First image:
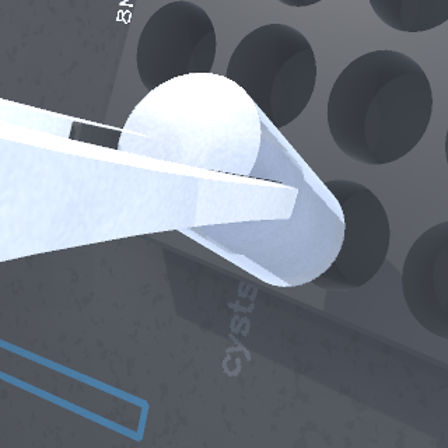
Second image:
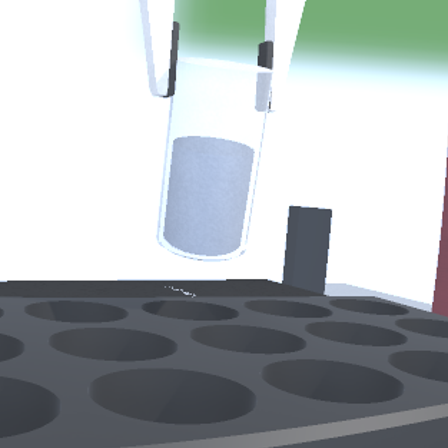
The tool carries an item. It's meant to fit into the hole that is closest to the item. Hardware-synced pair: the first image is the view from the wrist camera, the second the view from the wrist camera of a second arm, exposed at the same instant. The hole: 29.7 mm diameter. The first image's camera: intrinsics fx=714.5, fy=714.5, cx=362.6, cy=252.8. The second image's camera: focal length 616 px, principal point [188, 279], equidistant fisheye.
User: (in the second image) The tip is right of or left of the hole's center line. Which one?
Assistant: Right
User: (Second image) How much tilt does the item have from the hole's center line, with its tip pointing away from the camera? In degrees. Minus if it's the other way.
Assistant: +17
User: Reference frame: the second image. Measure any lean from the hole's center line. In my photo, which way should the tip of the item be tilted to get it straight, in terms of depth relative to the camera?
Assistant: Toward the camera
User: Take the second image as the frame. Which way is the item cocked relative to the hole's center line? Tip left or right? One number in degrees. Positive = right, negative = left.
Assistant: -3
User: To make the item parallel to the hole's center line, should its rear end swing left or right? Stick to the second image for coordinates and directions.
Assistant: Left
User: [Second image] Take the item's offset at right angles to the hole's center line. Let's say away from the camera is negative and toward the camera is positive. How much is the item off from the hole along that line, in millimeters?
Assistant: -2 mm
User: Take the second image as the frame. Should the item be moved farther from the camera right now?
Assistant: No
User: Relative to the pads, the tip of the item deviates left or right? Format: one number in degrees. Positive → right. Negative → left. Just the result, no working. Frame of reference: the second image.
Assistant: +5
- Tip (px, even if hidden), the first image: [292, 232]
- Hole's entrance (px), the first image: [338, 235]
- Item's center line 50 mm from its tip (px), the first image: [196, 151]
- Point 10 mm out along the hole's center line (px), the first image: [320, 233]
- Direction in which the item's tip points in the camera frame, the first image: [0.24, 0.26, 0.93]
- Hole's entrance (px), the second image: [190, 309]
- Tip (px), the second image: [201, 244]
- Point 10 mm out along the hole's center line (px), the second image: [192, 276]
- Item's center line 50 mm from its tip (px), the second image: [222, 76]
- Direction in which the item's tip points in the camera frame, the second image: [-0.11, 0.90, 0.42]
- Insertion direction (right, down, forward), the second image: [-0.07, 0.99, 0.14]
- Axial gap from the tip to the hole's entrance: 20 mm
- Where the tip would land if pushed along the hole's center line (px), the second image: [196, 309]
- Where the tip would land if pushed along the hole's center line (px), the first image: [329, 236]
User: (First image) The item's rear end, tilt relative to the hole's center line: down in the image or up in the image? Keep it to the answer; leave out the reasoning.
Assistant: Up
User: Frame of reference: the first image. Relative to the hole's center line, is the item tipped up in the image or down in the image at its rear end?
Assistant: Up
